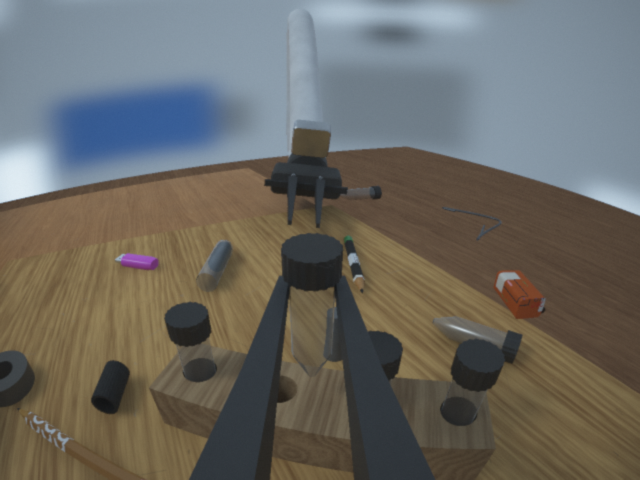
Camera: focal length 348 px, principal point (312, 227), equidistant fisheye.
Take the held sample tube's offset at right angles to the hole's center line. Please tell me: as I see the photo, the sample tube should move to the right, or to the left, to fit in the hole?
To the left
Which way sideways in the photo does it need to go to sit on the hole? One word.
left
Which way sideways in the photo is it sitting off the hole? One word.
right
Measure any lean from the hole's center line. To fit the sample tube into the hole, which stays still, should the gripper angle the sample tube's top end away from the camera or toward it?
Angle the top end 4 degrees away from the camera.
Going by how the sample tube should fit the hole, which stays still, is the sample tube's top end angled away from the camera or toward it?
The top end is angled 4 degrees toward the camera.
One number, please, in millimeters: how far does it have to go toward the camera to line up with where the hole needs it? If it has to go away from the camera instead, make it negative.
-4.3 mm
